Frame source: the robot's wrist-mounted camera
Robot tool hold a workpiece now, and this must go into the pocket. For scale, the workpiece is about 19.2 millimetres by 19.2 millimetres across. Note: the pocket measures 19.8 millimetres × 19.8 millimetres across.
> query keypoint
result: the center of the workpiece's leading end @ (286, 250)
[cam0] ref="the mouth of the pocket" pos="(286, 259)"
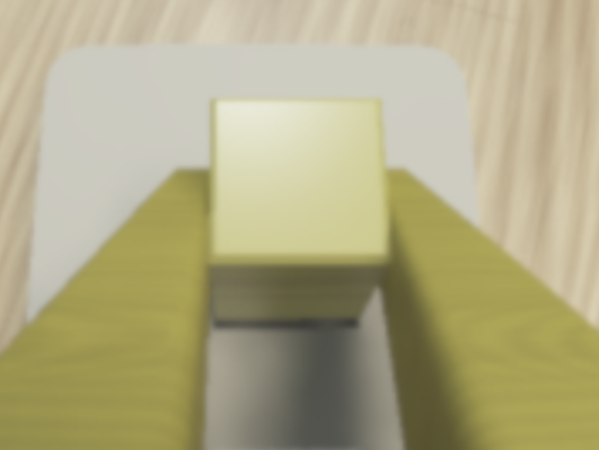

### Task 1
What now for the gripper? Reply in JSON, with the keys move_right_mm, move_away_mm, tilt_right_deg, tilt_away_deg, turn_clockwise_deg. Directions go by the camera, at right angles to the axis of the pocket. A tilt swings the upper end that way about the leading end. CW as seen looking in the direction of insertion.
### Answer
{"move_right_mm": 0.1, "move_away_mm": -0.1, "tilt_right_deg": 0, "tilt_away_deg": 0, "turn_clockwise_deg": 0}
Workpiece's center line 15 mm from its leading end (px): (292, 213)
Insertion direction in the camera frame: [0.00, 0.34, 0.94]
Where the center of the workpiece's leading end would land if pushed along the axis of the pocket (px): (285, 258)
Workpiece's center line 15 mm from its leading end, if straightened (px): (292, 213)
